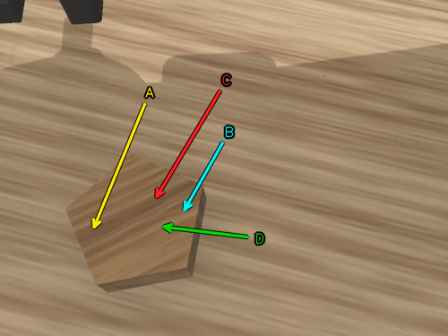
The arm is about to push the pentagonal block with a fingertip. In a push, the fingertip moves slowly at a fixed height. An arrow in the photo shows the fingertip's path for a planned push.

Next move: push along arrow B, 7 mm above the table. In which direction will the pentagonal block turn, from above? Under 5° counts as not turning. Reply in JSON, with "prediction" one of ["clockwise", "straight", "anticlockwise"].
{"prediction": "clockwise"}
